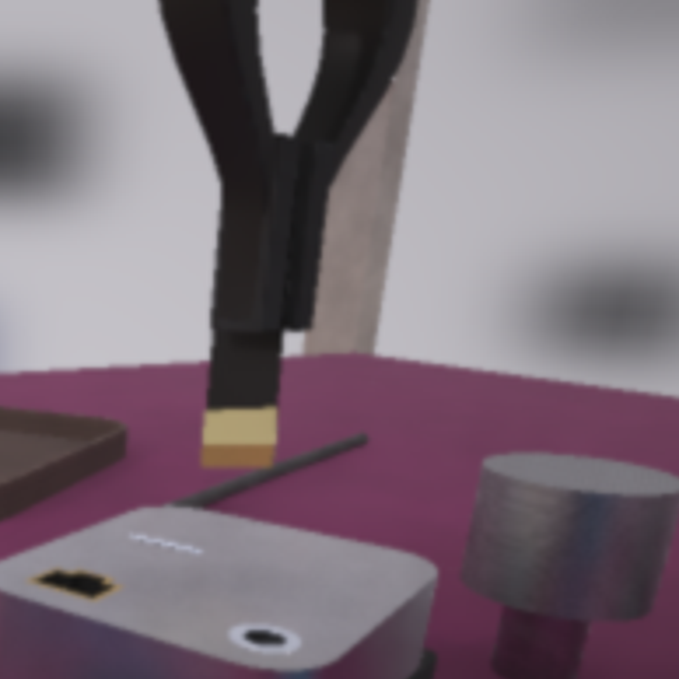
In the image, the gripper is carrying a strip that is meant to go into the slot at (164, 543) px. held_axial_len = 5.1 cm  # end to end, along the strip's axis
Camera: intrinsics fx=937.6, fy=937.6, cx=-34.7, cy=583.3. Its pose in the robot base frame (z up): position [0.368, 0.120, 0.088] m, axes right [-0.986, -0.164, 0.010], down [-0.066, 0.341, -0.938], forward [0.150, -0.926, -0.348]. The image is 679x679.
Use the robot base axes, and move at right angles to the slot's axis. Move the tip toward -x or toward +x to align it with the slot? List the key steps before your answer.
Move to the right ≈ -11.4 mm, along [-1.00, 0.09, 0.00]
Move away from the viewer ≈ 5.2 mm, along [-0.09, -1.00, 0.00]
x: -11.4 × -1.0 + 5.2 × -0.09 = 10.9 mm
So: +x

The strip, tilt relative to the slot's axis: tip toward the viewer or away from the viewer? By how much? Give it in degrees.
toward, 16°

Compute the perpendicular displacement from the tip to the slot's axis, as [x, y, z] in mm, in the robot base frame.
[10.9, -6.2, 0.0]

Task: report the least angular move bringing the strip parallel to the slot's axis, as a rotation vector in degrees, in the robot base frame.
[-16, 0, 0]

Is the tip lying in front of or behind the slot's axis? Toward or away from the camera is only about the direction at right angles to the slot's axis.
in front

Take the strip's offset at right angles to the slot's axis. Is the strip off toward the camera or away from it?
toward

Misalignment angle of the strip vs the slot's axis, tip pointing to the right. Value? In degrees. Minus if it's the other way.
1

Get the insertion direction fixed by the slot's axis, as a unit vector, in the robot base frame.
[0.00, 0.00, -1.00]

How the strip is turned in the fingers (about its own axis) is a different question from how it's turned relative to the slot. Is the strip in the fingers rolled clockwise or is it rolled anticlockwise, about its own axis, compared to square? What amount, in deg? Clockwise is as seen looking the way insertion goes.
anticlockwise, 1°
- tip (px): [235, 466]
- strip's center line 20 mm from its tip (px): [245, 352]
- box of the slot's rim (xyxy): [128, 535, 201, 552]
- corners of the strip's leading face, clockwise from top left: [200, 466], [271, 467], [273, 467], [202, 466]
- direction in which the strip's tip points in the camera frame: [-0.06, 0.99, 0.08]

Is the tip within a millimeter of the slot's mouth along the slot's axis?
no
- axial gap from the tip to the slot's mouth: 16.9 mm
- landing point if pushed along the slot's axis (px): [225, 557]
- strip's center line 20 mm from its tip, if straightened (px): [248, 351]
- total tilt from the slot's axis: 16°
